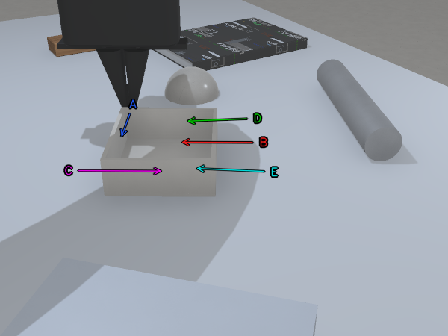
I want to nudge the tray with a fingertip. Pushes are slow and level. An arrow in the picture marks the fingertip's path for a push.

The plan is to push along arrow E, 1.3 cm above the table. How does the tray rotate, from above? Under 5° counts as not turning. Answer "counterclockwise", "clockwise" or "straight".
clockwise
